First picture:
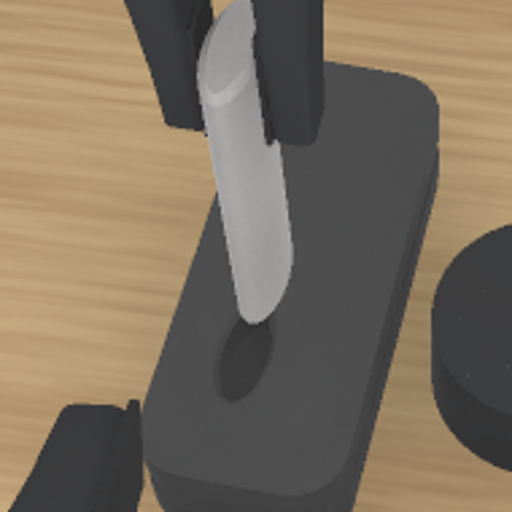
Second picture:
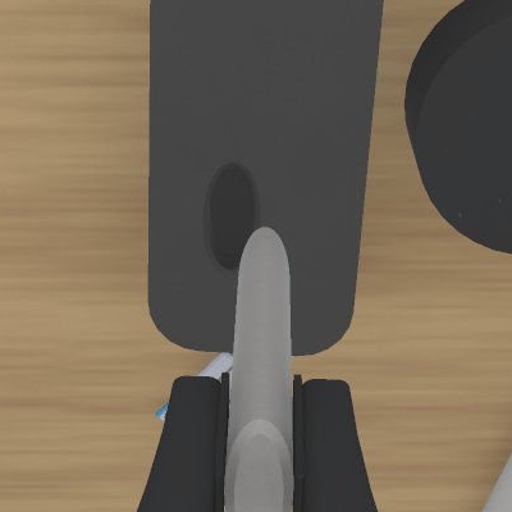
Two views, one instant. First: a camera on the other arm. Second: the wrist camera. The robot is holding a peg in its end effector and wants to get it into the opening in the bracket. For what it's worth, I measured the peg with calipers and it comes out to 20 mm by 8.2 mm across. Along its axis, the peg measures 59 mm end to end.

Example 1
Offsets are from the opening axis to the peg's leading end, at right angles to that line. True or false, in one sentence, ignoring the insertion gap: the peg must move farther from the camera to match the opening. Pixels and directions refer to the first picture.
True, it must move farther from the camera.
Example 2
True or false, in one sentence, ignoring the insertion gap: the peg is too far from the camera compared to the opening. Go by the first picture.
False, it is not too far from the camera.
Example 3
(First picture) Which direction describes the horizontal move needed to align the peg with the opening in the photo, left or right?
Left
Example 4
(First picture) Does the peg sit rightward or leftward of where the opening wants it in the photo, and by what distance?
Rightward, 6 mm
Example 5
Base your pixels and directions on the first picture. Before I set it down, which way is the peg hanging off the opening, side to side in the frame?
Right
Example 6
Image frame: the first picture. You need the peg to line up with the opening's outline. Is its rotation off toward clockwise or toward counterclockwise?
It's off toward counterclockwise.
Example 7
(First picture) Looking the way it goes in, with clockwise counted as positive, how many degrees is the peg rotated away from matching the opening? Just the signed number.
-2
